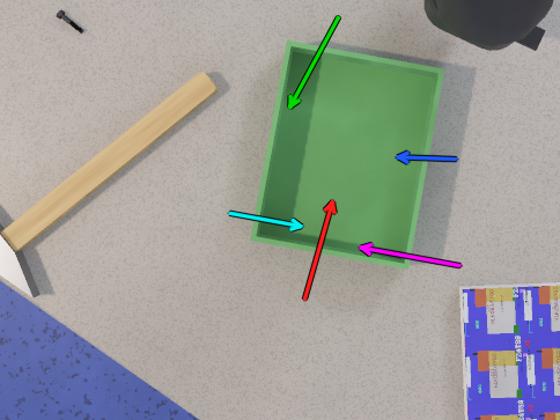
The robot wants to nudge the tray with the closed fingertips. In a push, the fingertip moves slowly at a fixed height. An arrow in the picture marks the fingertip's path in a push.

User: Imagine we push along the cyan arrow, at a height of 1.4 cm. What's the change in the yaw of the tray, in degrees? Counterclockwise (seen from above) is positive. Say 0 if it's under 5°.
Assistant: 19
